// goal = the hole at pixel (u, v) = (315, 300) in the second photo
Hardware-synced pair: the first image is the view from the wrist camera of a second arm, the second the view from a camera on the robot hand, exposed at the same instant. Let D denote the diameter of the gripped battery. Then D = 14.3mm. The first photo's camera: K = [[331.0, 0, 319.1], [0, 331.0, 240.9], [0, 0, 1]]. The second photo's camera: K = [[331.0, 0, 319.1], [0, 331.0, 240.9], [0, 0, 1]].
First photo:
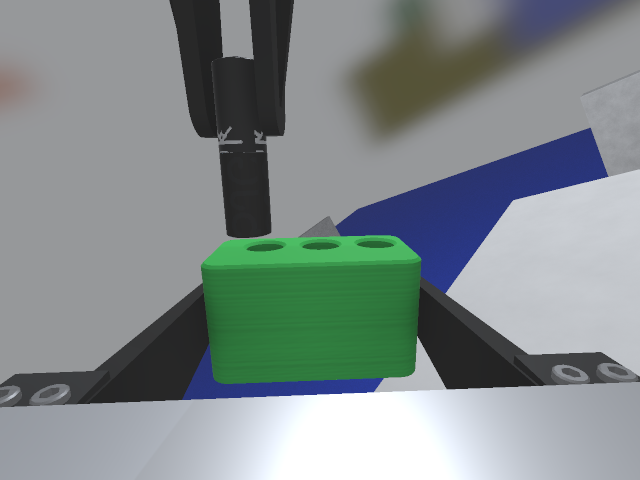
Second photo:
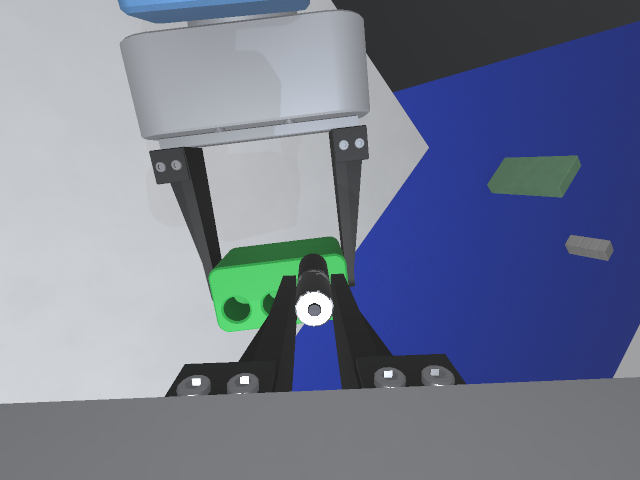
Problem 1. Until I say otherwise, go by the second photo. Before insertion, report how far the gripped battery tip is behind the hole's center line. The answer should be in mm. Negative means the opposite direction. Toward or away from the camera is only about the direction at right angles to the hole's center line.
-23
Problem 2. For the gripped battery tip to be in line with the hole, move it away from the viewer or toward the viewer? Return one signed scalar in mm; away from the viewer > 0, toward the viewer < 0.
23
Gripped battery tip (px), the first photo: (249, 233)
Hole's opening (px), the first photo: (265, 245)
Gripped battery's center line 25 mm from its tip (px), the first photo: (243, 153)
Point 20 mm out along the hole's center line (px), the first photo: (261, 195)
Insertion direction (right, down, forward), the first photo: [0.02, 0.97, 0.24]
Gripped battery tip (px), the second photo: (313, 266)
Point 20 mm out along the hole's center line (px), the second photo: (315, 316)
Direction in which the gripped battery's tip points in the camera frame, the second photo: [-0.03, -0.23, 0.97]
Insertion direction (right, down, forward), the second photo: [-0.03, -0.23, 0.97]
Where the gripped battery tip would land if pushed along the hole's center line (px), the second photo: (312, 261)
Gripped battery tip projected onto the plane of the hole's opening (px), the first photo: (251, 263)
